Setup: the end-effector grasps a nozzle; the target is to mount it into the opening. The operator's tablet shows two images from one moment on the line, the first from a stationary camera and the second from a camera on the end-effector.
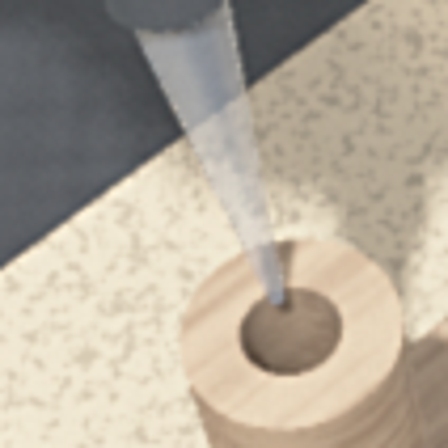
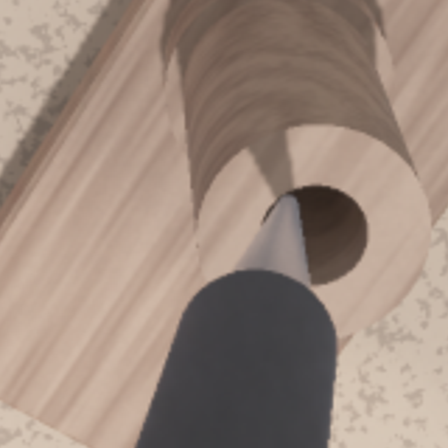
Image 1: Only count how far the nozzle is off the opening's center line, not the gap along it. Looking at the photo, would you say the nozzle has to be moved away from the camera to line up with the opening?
No
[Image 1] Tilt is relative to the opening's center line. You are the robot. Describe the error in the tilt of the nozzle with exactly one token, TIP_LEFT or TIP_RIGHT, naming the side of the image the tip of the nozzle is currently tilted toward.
TIP_RIGHT
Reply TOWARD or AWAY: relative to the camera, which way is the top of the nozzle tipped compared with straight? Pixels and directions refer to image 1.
AWAY
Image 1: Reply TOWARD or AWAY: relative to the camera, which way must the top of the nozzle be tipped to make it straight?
TOWARD
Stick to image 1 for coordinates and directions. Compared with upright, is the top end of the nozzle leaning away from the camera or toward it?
away
